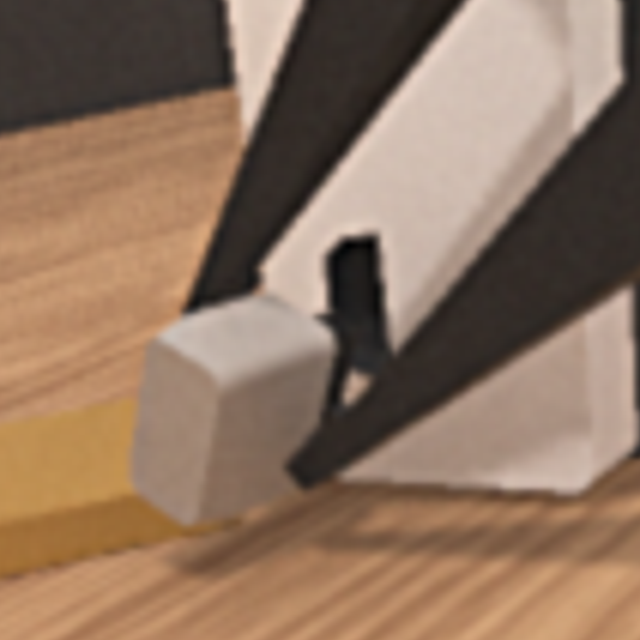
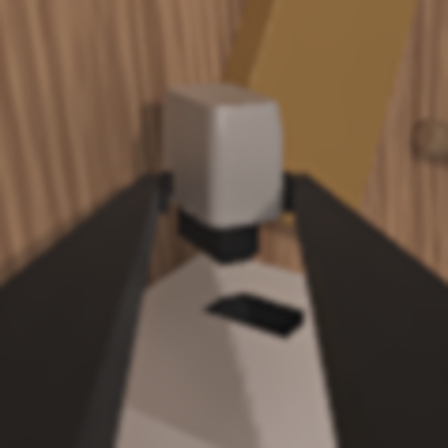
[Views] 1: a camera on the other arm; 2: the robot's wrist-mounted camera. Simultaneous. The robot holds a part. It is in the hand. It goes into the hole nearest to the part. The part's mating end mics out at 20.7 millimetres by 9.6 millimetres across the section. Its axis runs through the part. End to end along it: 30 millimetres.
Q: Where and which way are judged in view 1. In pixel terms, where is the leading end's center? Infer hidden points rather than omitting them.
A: x=321, y=378
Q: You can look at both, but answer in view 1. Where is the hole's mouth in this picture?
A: x=357, y=307
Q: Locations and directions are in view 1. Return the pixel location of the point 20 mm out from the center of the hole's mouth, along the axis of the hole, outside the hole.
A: x=286, y=339
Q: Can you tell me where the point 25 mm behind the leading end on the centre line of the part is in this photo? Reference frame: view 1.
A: x=198, y=424
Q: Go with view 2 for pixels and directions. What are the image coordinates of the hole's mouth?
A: x=258, y=312
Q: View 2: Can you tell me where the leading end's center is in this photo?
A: x=219, y=246
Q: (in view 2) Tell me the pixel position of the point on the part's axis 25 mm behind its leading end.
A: x=219, y=119
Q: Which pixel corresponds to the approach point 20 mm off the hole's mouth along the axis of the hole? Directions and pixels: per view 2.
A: x=247, y=221
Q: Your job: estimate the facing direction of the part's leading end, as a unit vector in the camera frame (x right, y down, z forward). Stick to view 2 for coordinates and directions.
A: [0.00, 0.98, 0.19]
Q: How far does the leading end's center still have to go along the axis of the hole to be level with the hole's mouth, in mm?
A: 13 mm
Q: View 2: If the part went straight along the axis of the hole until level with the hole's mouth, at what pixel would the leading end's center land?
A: x=228, y=305
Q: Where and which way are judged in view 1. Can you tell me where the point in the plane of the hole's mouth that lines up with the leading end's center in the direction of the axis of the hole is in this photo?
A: x=366, y=355
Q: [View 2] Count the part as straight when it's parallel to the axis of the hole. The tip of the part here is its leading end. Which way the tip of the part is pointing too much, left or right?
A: It points too much to the left.
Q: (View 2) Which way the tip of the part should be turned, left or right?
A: It should be turned to the right.
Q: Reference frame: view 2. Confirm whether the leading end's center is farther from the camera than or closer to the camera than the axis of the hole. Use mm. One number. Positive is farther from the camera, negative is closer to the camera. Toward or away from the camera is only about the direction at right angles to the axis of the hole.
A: 4
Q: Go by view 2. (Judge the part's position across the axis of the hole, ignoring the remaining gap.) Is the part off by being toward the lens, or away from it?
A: Away from the lens, 4 mm.
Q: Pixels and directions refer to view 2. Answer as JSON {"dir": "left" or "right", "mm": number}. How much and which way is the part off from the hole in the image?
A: {"dir": "left", "mm": 6}
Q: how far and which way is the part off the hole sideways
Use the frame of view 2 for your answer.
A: 6 mm left
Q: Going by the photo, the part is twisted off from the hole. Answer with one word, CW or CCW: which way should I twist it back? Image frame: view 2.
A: CCW
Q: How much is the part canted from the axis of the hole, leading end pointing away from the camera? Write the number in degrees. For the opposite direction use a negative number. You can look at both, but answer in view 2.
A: -8
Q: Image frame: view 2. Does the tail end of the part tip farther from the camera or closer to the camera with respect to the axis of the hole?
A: farther
